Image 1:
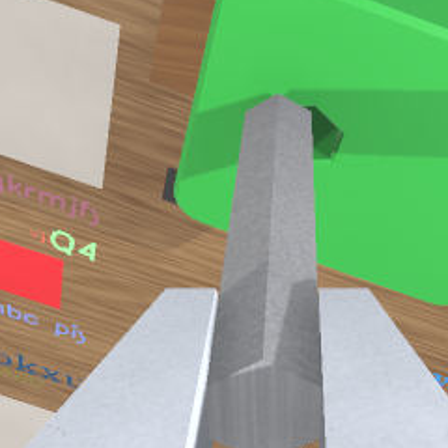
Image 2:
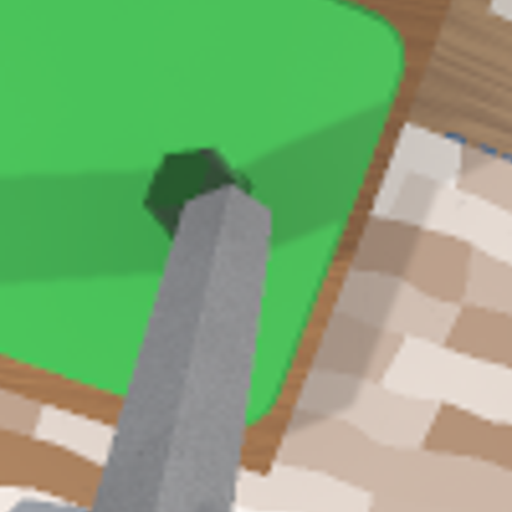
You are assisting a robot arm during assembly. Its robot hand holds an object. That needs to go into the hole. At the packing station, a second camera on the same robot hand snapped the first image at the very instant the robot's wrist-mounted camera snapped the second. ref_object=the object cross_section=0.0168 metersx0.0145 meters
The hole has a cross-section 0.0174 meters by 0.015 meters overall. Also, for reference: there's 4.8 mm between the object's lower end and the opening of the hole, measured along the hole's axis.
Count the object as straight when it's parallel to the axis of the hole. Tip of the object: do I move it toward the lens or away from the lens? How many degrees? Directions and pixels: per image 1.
Toward the lens, 21.4°
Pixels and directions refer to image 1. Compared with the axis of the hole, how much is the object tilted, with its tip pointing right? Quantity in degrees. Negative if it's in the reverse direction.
-6.4
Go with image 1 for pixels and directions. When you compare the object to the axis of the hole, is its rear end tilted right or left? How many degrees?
6.4° right
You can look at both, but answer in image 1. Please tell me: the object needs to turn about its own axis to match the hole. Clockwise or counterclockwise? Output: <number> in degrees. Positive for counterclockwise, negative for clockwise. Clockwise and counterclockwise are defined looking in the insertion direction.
-17.3
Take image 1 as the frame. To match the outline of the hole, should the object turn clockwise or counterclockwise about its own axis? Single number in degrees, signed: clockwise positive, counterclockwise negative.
17.3
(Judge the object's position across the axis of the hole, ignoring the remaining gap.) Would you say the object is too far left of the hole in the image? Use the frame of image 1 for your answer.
Yes
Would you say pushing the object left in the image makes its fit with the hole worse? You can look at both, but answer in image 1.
Yes
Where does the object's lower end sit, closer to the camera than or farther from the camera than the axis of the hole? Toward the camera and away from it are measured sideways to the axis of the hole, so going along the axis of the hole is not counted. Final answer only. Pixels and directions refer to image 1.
Closer
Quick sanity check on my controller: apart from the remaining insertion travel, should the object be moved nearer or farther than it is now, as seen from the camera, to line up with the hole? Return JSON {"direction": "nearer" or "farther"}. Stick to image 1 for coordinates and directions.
{"direction": "farther"}
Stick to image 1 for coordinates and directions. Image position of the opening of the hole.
[303, 136]
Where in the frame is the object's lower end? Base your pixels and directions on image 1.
[278, 129]
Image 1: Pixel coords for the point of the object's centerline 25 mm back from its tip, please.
[276, 174]
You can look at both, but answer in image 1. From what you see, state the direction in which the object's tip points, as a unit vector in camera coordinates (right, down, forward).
[0.00, -0.53, 0.85]
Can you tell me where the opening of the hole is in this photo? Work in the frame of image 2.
[198, 194]
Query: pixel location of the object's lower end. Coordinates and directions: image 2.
[227, 230]
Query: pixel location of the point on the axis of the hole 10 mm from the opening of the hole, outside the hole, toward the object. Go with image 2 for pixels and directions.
[206, 201]
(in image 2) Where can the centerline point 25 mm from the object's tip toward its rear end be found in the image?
[211, 301]
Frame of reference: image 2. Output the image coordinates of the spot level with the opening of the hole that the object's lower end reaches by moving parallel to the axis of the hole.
[222, 226]
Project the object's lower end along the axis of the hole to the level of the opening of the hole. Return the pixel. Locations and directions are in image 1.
[283, 116]
